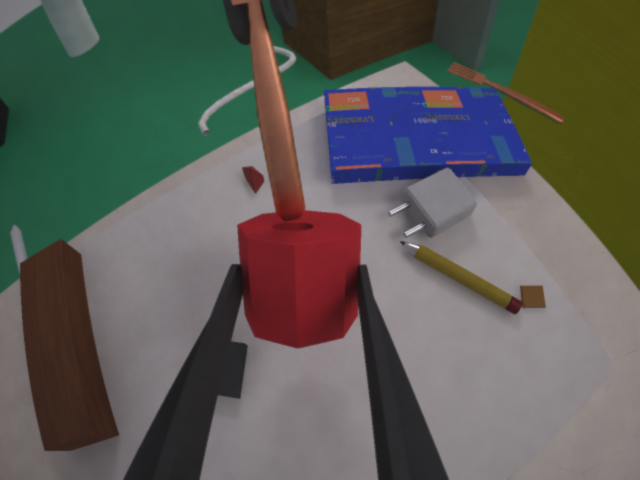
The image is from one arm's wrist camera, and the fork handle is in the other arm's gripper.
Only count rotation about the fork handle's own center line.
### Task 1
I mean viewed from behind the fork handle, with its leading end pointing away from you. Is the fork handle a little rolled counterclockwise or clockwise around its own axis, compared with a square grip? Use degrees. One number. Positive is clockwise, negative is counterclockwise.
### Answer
-27
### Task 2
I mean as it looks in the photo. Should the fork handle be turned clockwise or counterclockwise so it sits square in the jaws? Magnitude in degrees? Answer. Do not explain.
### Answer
Clockwise, 27°
